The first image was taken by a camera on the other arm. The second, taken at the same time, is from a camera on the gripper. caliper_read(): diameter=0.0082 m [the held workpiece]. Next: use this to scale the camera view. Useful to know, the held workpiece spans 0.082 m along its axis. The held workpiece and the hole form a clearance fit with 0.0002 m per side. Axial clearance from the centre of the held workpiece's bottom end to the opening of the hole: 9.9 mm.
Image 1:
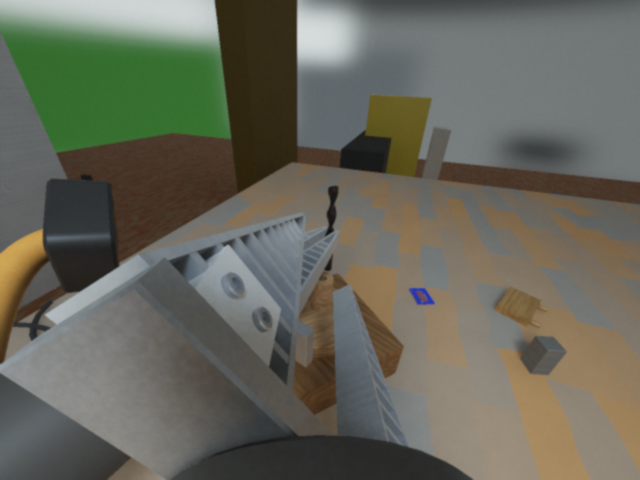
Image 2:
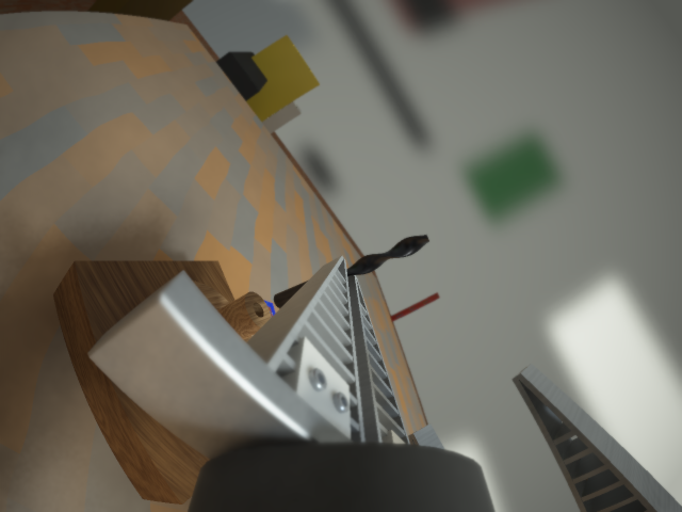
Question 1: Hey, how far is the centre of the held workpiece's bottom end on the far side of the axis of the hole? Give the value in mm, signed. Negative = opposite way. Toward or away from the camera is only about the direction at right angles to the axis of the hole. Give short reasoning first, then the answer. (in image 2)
Image 2: leading end at (277, 301), hole at (258, 309)
Image 1: leading end at (327, 268), hole at (322, 278)
Let g be the gap along the axis, d the offset away from image 2's camera, and s the offset downward in image 2
s ≈ 0.9 mm
In image 2 it looks 10.7 mm out along the axis: 0.86 g + 0.52 d = 10.7
In image 1 it looks 4.0 mm across the axis (right is positive): 0.82 d + 0.57 s = 4.0
Solving: g = 9.9 mm, d = 4.3 mm
=> 4.3
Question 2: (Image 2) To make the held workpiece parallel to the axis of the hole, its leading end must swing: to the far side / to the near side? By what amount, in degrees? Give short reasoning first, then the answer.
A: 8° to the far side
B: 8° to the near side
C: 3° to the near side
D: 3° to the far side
If it were straight, the held workpiece would be seen about 63° from end-on
It's seen about 60° from end-on
Its back end leans 63 - 60 = 3° to the near side, so its leading end points to the far side
=> C
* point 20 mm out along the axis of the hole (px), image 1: (323, 260)
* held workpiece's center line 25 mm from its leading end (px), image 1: (328, 247)
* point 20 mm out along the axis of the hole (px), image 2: (288, 293)
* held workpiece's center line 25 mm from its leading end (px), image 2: (318, 285)
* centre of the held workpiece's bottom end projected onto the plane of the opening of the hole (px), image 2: (263, 309)
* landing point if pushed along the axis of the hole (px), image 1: (326, 277)
